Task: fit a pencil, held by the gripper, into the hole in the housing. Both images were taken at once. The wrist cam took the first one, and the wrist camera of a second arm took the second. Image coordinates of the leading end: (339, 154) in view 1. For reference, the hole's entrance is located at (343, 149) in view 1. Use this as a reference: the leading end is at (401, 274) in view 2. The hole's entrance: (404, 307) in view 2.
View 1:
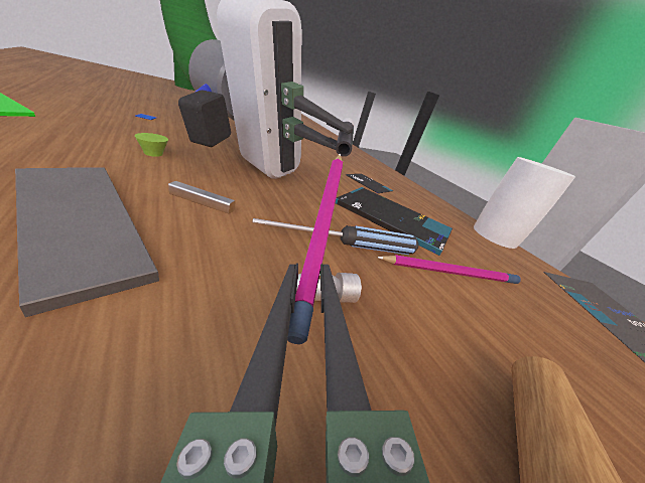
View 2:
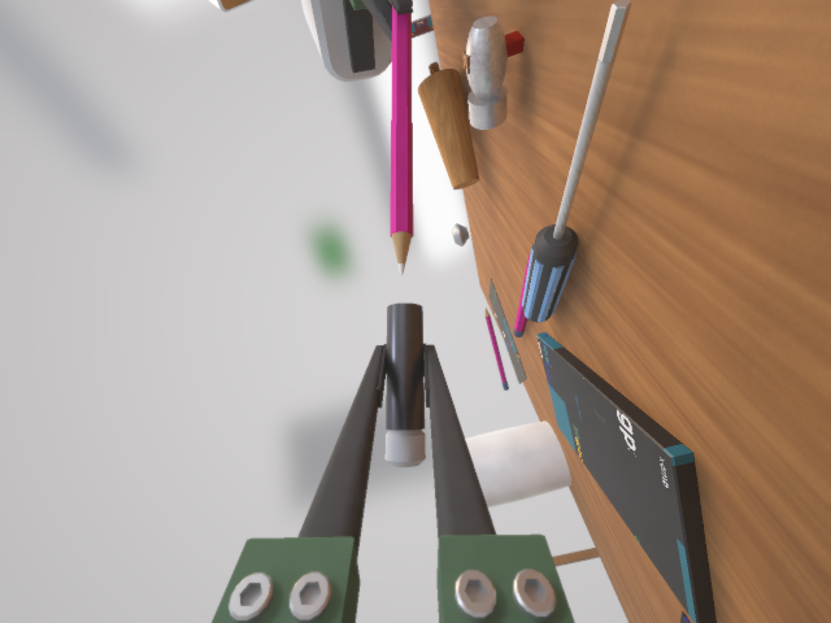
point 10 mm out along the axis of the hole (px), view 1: (342, 155)
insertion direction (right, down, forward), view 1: [0.12, -0.70, 0.70]
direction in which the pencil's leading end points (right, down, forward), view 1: [0.16, -0.70, 0.70]
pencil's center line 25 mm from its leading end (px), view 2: (401, 209)
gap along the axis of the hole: 12 mm
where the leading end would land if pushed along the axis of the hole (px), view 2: (401, 306)
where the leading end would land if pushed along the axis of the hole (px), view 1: (340, 147)
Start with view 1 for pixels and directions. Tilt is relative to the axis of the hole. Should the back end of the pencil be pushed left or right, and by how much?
Right, 2°
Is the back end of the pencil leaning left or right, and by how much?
Left, 2°
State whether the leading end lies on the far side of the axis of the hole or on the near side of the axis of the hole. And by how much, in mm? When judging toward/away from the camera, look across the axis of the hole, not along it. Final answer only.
1 mm to the near side
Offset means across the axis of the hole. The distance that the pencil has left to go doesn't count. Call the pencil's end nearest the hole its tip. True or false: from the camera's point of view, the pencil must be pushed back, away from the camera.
True
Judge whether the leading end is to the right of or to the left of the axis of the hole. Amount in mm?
2 mm left
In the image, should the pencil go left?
No
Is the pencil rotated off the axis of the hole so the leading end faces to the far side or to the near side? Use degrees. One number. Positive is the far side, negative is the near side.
0
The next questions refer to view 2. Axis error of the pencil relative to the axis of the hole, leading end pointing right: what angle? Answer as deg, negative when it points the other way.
0
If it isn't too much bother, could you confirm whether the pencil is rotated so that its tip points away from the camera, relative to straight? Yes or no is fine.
Yes
